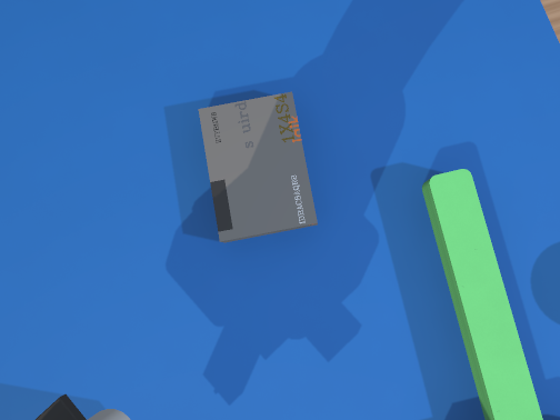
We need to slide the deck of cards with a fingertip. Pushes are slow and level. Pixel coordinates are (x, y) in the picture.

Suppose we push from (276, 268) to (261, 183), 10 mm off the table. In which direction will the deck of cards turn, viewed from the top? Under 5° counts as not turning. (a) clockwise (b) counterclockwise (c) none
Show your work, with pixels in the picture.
In the picture, it goes mostly up.
The center of mass is at (258, 167).
The push's line passes through the center of mass.
Pushing up, through the center of mass, slides it with almost no turn.
Answer: c
